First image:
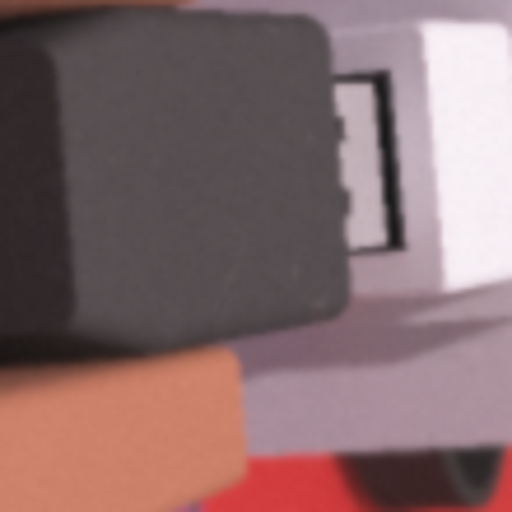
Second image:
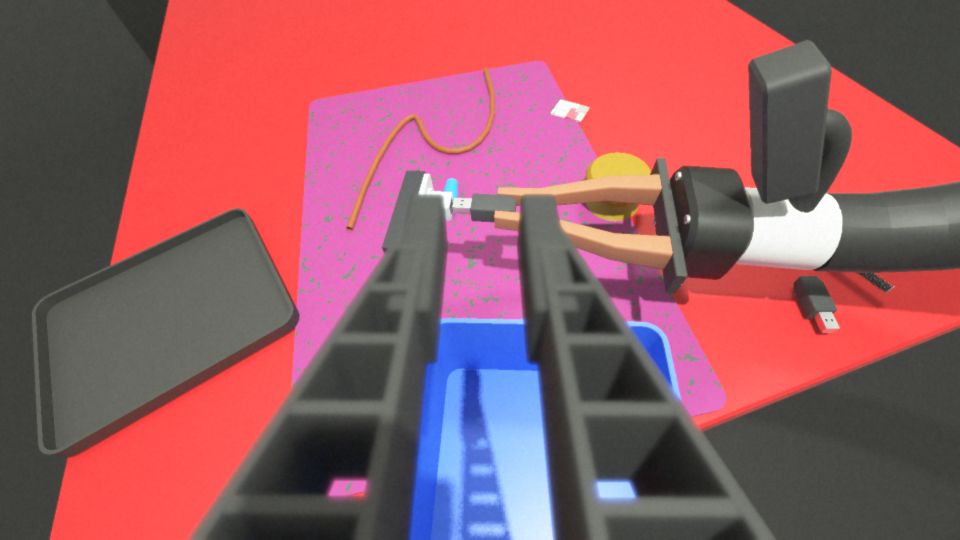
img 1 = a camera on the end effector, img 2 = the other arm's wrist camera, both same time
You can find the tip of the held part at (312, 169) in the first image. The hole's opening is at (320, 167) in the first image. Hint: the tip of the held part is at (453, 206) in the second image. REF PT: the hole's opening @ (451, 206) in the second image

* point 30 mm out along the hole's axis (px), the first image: (73, 188)
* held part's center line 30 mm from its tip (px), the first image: (58, 187)
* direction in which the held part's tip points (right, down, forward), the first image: [0.40, -0.02, 0.91]
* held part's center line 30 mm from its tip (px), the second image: (500, 208)
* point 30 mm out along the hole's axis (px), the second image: (497, 208)
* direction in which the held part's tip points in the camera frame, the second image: [-0.99, -0.07, 0.12]
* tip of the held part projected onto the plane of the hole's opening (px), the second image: (451, 206)
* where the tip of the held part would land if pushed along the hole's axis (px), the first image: (323, 168)
